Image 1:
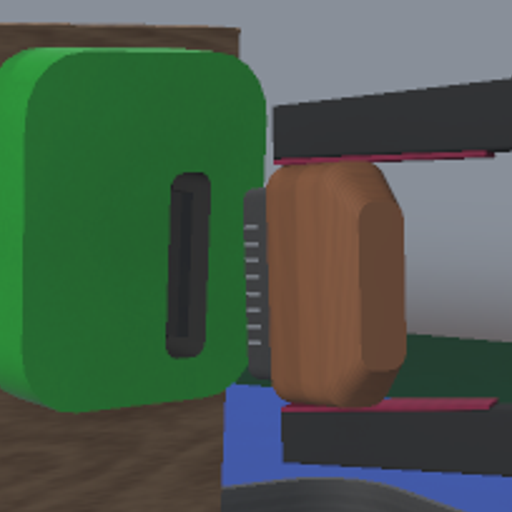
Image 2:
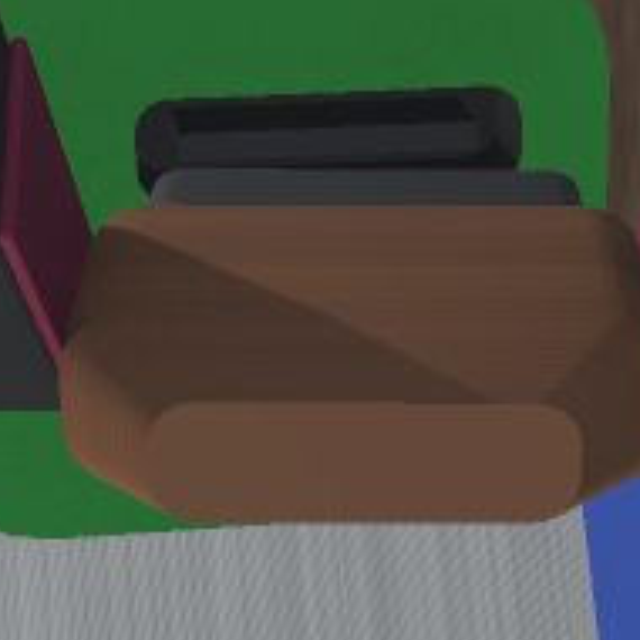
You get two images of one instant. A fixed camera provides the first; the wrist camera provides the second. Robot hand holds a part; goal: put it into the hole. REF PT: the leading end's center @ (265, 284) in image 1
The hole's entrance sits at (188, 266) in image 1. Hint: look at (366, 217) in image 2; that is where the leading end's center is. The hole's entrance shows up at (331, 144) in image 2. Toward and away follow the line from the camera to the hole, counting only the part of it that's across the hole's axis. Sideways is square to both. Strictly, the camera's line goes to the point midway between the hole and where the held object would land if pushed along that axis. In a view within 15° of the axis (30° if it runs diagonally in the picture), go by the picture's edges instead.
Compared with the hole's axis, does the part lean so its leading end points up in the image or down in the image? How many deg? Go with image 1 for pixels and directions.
6° down
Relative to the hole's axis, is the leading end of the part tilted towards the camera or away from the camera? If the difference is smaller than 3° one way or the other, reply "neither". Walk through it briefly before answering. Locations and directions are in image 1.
Leading end at (265, 284)
20 mm back along its center line: (344, 285)
If it were straight, that would be at (363, 306)
The difference has a component of 20.7 px towards the camera
At about 5.68 px/mm, that's 20.7 / 5.68 = 3.6 mm
Its back end leans asin(3.6 / 20) = 10° that way, so its leading end points away from the camera
Final answer: away
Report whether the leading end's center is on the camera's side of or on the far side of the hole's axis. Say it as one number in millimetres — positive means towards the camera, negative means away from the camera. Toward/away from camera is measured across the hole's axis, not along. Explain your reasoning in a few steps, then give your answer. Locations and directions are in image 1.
Image 1: leading end at (265, 284), hole at (188, 266)
Image 2: leading end at (366, 217), hole at (331, 144)
Let g be the gap along the axis, d the offset away from image 1's camera, and s the offset downward in image 1
s ≈ 0.1 mm
In image 1 it looks 10.8 mm out along the axis: 0.62 g + 0.78 d = 10.8
In image 2 it looks 4.9 mm out along the axis: 0.27 g - 0.75 d + 0.6 s = 4.9
Solving: g = 17.6 mm, d = -0.1 mm
Final answer: 0.1
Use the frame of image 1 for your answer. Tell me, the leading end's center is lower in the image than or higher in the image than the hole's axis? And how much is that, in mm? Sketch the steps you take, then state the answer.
Leading end at (265, 284), hole at (188, 266)
Gap along the axis ≈ 17.6 mm
Pushed straight in, it lands at (186, 266)
Its miss has a component of 0.4 px down in the image
Scale that way ≈ 7.03 px/mm
Offset = 0.4 / 7.03 = 0.1 mm
Final answer: 0.1 mm lower
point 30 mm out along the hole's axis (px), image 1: (326, 297)
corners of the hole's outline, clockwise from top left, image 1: (171, 173), (211, 171), (204, 356), (165, 360)
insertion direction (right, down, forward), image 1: [-0.62, -0.25, 0.74]
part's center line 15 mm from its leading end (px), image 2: (365, 332)
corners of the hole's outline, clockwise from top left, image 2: (133, 100), (522, 84), (521, 186), (138, 204)
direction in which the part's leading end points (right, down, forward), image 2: [-0.01, -0.46, 0.89]
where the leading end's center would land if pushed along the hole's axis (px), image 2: (331, 147)
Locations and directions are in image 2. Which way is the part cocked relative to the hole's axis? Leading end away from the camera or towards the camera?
towards
